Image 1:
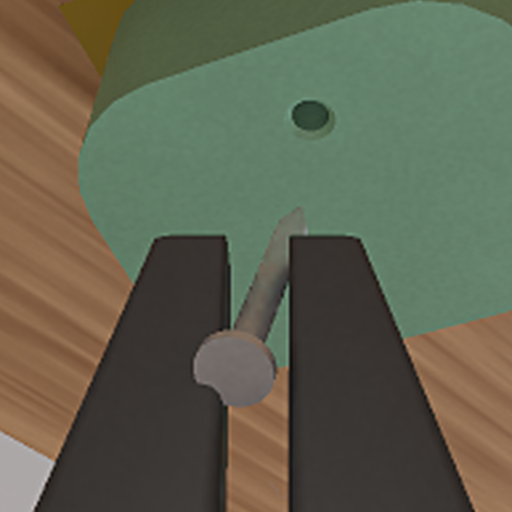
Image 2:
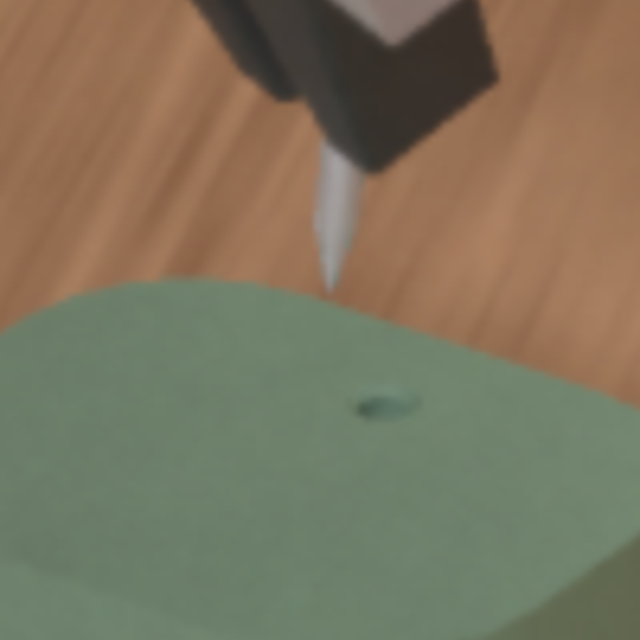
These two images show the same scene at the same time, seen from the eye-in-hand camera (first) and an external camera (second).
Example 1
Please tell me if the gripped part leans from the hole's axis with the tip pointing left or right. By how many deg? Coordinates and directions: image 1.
right, 8 degrees

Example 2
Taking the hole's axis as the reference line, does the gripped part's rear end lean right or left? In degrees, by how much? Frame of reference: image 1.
left, 8 degrees
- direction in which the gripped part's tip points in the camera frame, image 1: [0.19, -0.47, 0.86]
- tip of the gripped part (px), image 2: (330, 290)
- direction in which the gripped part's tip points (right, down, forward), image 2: [-0.11, 0.96, 0.27]
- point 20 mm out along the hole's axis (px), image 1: (296, 263)
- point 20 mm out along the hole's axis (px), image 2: (383, 106)
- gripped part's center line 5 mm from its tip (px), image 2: (338, 210)

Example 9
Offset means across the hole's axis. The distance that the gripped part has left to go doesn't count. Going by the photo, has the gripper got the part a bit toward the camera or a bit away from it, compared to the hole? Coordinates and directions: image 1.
A bit away from the camera, 3.6 mm.

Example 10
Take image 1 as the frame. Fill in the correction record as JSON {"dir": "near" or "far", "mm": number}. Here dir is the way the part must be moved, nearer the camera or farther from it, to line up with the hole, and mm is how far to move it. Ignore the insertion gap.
{"dir": "near", "mm": 3.6}
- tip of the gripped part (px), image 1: (300, 208)
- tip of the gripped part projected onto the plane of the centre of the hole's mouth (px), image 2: (330, 413)
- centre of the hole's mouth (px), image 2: (383, 401)
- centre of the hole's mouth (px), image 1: (309, 119)

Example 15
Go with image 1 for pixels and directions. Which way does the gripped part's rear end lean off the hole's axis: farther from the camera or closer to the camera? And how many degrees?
closer, 11 degrees

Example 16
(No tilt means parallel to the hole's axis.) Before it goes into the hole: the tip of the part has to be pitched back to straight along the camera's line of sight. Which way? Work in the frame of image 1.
Toward the lens
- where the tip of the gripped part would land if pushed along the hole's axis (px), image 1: (306, 151)
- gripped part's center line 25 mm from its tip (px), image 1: (237, 362)
